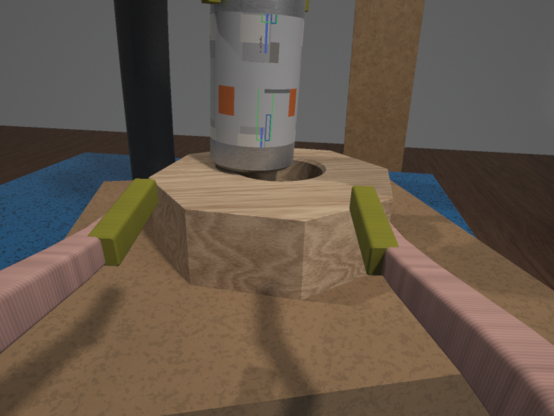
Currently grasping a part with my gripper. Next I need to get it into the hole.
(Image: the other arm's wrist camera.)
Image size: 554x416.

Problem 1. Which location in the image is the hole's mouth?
(278, 167)
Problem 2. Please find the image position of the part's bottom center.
(251, 161)
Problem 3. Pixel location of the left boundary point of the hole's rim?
(235, 166)
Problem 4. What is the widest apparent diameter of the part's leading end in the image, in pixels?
76 px
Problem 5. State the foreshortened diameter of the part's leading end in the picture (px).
21 px
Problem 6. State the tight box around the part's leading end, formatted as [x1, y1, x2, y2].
[213, 151, 289, 172]
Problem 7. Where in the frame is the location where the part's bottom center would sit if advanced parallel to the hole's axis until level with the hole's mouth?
(251, 164)
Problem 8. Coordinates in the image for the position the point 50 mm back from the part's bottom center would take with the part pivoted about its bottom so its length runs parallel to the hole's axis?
(251, 76)
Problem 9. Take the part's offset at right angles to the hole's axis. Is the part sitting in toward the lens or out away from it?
out
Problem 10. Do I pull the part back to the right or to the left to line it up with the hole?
right
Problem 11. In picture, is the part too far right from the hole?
No
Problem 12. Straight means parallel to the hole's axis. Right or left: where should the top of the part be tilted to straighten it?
left
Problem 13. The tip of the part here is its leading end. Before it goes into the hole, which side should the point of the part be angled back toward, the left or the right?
It should be angled back toward the right.
